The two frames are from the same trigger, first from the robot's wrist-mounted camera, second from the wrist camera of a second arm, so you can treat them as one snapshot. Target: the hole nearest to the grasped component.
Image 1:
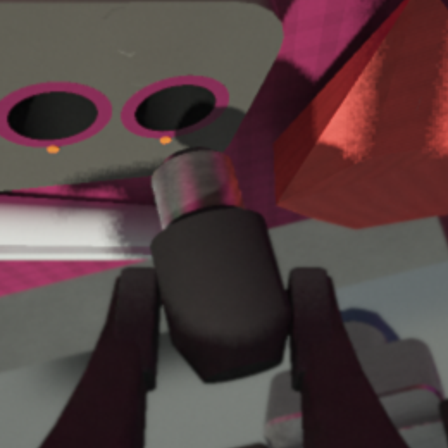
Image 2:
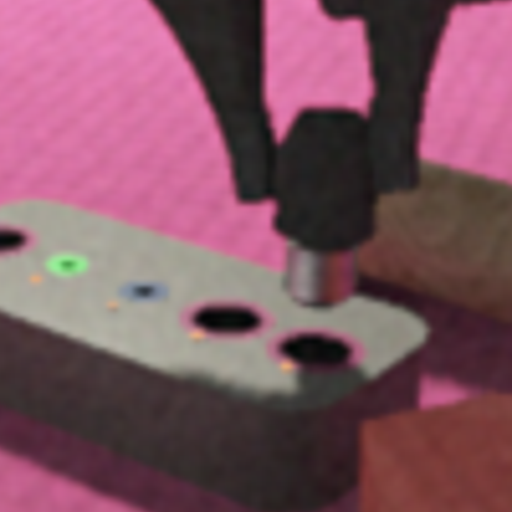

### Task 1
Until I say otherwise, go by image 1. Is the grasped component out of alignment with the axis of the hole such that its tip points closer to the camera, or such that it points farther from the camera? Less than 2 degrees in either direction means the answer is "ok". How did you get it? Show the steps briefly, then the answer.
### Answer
If it were straight, the grasped component would be seen about 65° from end-on
It's seen about 61° from end-on
Its tail end leans 65 - 61 = 4° closer to the camera, so its tip points farther from the camera
Final answer: farther
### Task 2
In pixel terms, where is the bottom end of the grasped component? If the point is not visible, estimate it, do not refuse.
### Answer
(189, 162)
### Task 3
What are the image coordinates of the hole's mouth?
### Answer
(175, 109)
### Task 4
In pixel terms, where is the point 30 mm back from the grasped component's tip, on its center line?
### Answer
(231, 329)
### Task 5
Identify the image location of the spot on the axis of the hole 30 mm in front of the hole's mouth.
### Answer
(215, 268)
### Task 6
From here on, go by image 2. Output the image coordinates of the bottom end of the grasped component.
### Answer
(318, 299)
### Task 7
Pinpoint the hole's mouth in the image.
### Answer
(315, 349)
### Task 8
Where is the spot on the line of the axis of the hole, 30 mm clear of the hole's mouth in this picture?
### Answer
(322, 205)
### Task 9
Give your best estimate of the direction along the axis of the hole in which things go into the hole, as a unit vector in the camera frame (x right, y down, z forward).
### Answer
[-0.01, 0.94, 0.35]
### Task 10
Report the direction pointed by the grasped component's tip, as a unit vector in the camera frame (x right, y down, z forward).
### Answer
[-0.03, 0.95, 0.30]
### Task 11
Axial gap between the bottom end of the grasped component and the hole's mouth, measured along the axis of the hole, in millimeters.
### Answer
10.7 mm
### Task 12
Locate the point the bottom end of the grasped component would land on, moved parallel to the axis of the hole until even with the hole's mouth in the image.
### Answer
(315, 349)
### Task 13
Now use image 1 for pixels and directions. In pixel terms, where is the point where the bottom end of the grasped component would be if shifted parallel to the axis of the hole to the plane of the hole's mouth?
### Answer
(176, 108)
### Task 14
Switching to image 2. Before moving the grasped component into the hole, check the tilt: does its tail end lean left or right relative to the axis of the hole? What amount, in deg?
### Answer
right, 1 degree
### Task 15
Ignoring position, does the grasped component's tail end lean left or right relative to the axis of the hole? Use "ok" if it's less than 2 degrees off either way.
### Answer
ok
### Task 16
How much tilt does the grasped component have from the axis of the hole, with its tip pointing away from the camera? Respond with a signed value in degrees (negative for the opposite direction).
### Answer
-3
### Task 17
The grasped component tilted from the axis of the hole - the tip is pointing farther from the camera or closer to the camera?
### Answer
closer
